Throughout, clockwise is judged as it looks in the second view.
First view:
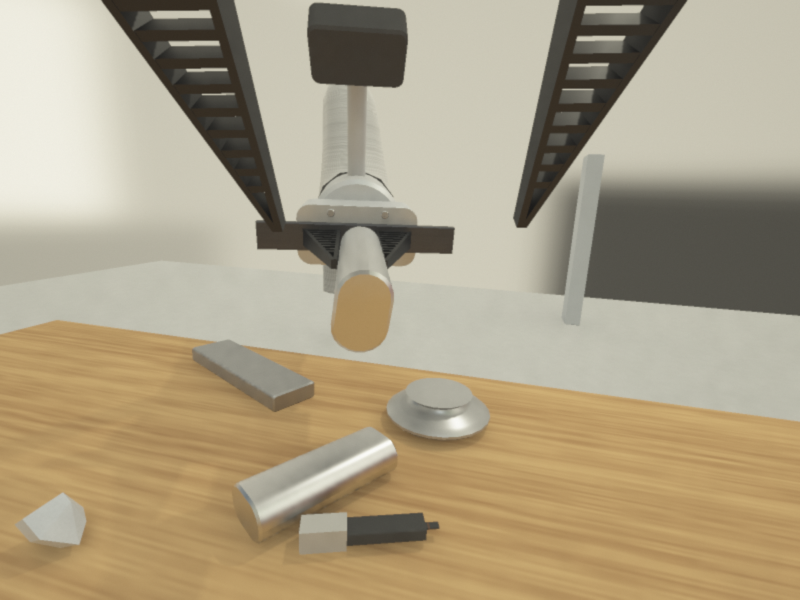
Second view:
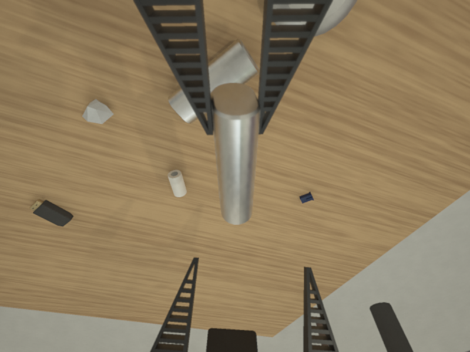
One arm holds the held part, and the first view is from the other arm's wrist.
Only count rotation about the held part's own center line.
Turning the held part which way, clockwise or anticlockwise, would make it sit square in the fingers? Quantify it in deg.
Clockwise, 8°
